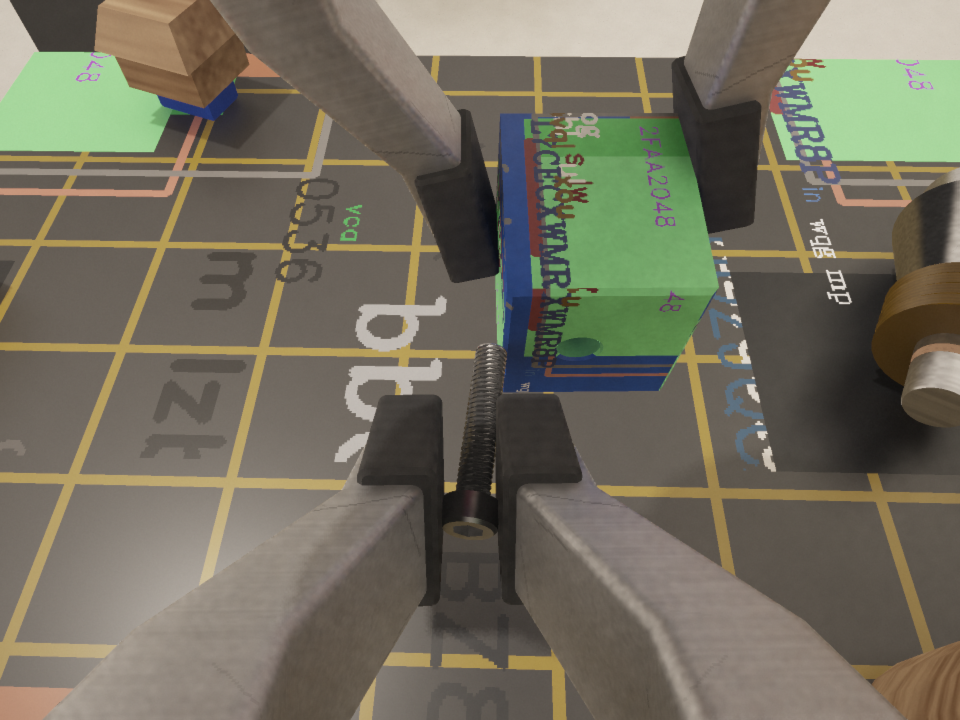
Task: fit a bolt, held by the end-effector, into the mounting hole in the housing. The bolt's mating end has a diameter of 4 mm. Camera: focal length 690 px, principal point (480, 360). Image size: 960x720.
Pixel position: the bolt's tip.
(491, 351)
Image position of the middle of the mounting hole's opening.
(578, 349)
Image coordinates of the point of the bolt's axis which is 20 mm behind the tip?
(471, 504)
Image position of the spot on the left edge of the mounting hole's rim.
(556, 350)
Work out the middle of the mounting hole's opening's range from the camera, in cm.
8.7 cm
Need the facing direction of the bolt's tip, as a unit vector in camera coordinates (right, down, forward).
[0.12, -0.83, 0.55]
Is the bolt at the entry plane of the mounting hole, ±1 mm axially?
Yes
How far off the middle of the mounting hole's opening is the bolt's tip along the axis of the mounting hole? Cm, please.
0.04 cm
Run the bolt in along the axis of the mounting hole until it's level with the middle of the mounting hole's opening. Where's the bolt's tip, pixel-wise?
(491, 348)
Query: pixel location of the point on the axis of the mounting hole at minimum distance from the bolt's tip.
(578, 352)
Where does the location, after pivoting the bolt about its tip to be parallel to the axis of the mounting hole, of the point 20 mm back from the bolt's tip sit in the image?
(495, 511)
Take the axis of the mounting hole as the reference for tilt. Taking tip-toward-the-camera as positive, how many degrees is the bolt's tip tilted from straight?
-7 degrees
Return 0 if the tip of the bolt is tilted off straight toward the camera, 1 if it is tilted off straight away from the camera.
1
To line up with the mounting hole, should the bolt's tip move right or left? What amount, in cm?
Right, 1.07 cm
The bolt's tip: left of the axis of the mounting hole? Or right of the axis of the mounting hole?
Left
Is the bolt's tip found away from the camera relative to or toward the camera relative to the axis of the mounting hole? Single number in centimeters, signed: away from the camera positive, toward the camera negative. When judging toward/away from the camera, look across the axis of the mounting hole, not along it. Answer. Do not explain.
-0.17
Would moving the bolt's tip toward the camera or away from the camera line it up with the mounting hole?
Away
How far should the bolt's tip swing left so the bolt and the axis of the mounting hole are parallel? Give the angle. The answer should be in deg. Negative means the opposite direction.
+7
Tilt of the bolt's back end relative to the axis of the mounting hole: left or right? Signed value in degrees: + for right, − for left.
-7
